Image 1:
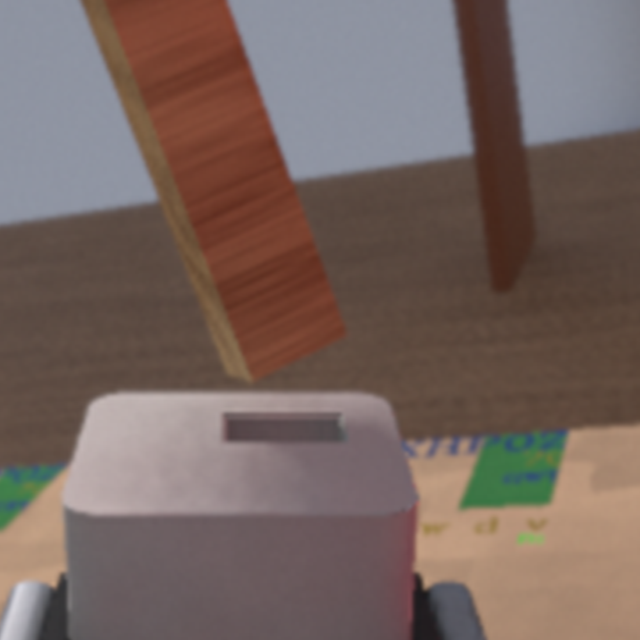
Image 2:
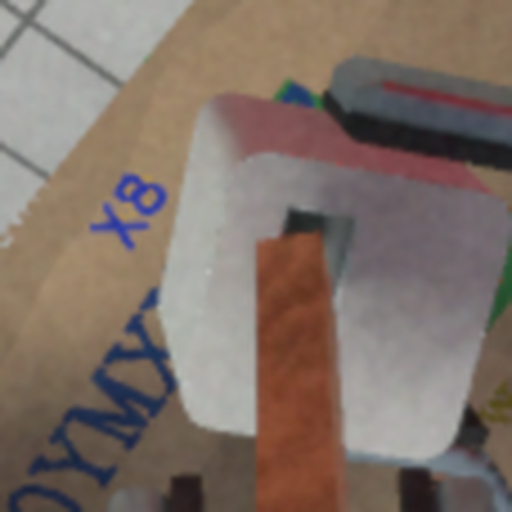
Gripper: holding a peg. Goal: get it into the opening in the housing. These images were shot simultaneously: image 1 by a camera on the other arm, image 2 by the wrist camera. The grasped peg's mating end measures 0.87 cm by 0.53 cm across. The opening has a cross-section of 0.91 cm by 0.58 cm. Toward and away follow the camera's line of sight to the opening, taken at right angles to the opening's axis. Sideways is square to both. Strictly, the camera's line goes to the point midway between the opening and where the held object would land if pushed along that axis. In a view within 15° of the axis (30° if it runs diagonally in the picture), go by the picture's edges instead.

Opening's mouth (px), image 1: [284, 427]
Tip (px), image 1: [287, 355]
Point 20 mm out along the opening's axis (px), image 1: [288, 170]
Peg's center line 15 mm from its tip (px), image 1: [218, 173]
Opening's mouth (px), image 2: [310, 266]
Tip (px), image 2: [296, 278]
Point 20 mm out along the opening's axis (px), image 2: [357, 347]
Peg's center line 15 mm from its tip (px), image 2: [301, 401]
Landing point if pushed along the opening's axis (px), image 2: [286, 259]
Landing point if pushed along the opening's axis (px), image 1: [286, 417]
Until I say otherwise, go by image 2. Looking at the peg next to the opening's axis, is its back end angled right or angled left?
Left
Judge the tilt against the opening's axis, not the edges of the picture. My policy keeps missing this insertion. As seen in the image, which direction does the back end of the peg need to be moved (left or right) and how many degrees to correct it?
Right, 16 degrees
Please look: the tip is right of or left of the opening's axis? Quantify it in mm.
1.5 mm left
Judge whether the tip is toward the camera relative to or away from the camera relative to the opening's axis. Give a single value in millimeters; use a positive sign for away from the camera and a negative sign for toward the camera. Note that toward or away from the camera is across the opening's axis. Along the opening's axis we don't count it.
-1.6
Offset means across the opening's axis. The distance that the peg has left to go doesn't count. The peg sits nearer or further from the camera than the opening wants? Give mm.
Nearer, 1.6 mm.
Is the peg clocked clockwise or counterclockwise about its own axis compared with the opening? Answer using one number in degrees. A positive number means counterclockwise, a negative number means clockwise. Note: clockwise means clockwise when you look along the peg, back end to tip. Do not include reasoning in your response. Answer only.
24
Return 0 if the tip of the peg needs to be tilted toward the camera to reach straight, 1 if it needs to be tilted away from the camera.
1
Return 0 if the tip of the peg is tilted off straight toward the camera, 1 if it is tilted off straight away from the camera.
0
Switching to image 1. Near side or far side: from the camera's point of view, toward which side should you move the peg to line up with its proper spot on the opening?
Near side
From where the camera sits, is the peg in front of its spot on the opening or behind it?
behind
